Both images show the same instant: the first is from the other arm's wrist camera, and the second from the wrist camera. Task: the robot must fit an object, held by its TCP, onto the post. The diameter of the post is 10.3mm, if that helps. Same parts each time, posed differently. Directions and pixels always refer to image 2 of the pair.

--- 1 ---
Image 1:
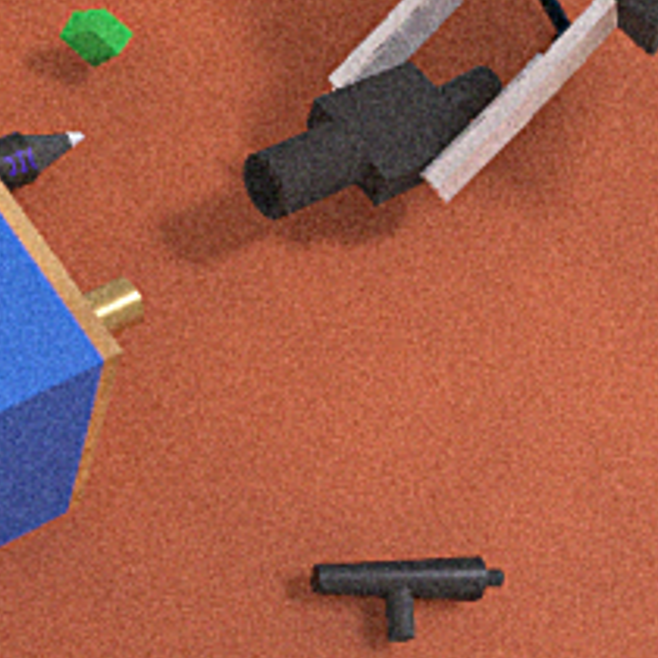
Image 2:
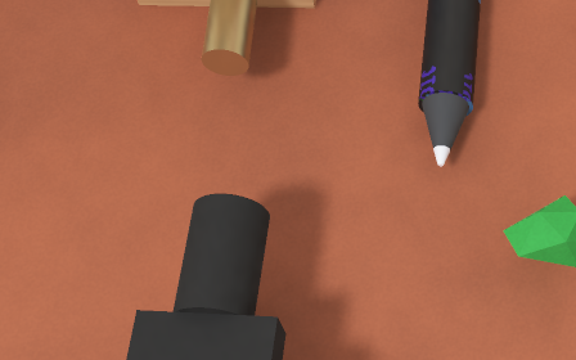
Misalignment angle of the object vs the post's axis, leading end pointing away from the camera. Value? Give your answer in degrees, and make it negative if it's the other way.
1
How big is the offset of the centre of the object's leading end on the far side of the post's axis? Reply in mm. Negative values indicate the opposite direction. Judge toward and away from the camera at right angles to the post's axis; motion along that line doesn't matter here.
-7.4
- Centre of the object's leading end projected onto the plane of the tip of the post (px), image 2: (253, 48)
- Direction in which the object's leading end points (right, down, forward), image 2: [0.05, -0.91, 0.42]
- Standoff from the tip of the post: 39.2 mm

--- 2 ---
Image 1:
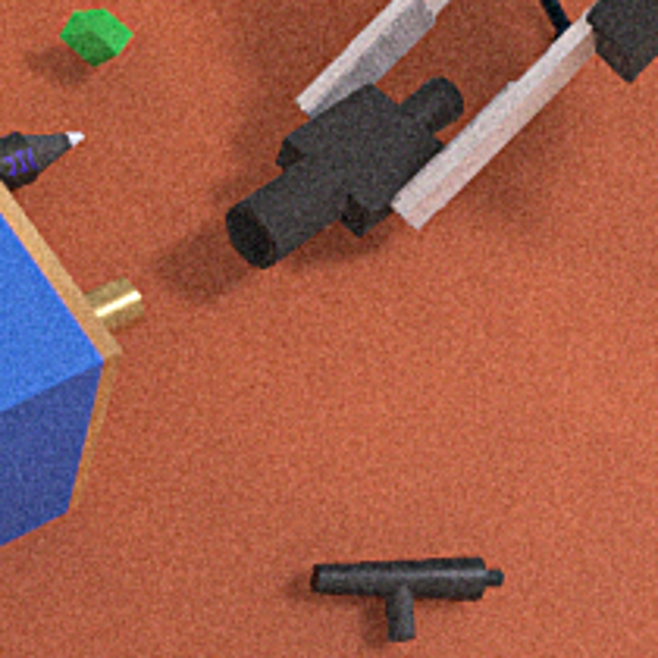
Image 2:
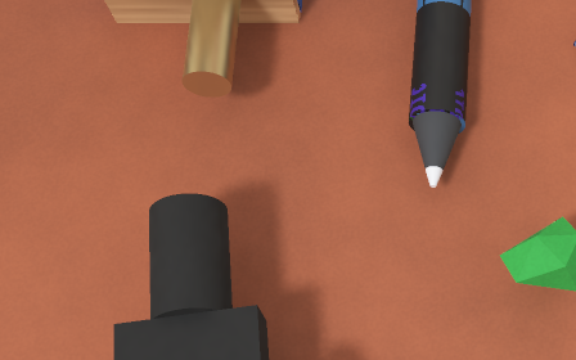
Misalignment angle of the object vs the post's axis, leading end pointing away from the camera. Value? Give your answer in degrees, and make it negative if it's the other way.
3
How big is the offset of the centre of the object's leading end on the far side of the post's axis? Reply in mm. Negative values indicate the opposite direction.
-1.6
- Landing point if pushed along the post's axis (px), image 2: (204, 80)
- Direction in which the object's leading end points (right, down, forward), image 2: [-0.15, -0.91, 0.39]
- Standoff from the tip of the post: 30.6 mm

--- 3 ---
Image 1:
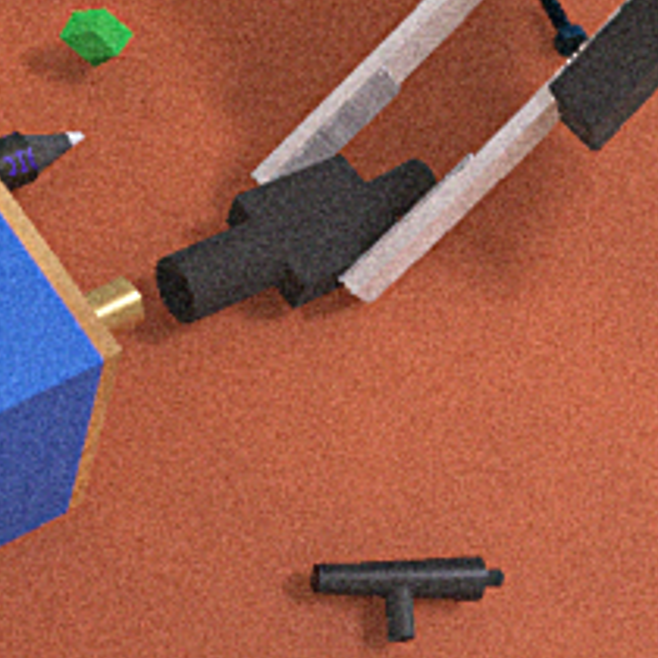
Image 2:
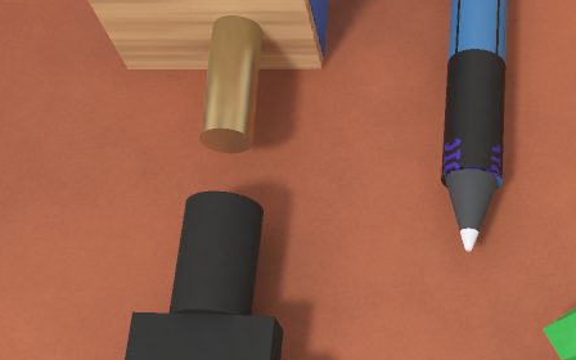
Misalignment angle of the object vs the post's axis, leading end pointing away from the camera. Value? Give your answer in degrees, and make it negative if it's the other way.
-2
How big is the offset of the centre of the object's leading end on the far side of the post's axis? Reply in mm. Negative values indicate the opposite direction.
5.0
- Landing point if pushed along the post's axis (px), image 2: (230, 153)
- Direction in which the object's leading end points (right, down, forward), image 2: [0.03, -0.93, 0.36]
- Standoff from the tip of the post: 12.0 mm

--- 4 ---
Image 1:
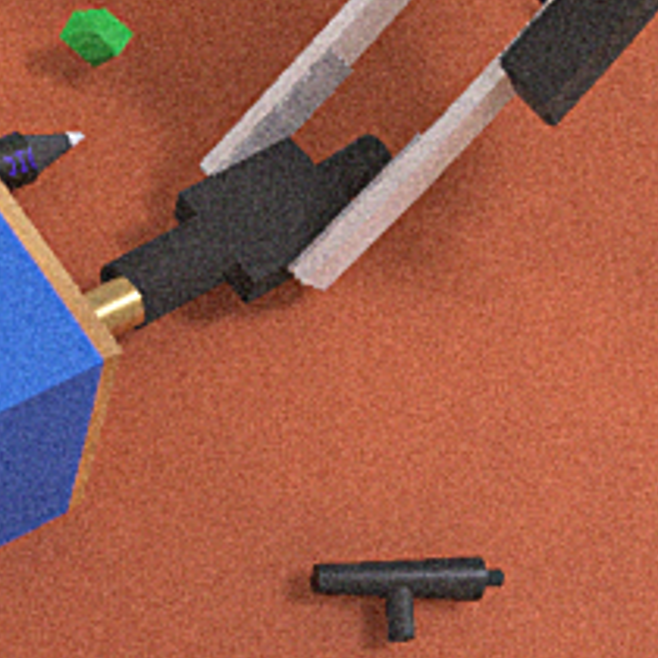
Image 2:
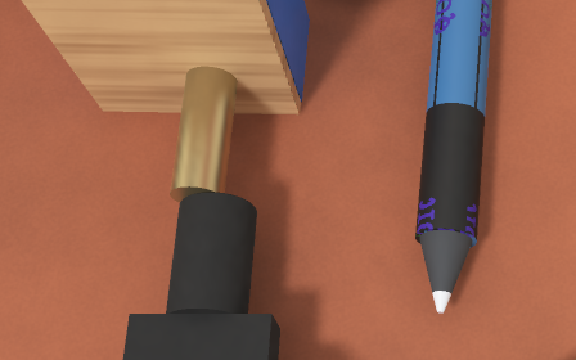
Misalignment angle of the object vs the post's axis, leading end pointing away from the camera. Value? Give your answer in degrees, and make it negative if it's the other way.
3
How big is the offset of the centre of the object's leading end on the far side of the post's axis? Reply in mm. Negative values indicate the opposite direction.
2.9
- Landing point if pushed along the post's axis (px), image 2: (219, 205)
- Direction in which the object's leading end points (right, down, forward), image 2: [-0.01, -0.92, 0.39]
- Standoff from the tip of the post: 0.5 mm

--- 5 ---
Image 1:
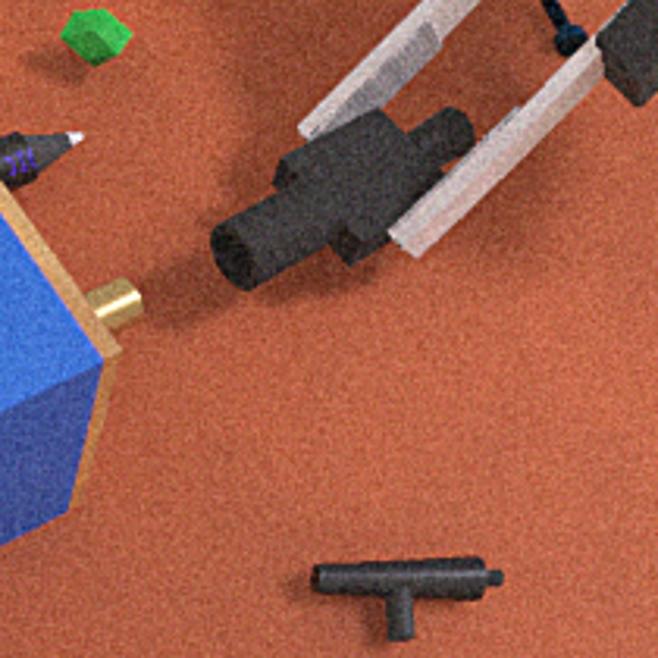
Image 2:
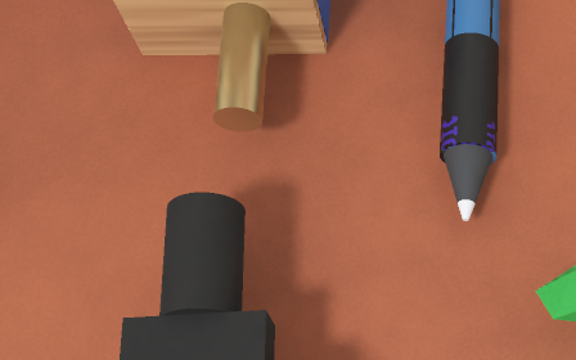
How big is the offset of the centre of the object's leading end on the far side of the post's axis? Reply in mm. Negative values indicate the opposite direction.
-2.8
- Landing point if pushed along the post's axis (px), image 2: (216, 110)
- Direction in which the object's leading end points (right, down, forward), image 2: [-0.06, -0.92, 0.39]
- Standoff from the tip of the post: 22.8 mm
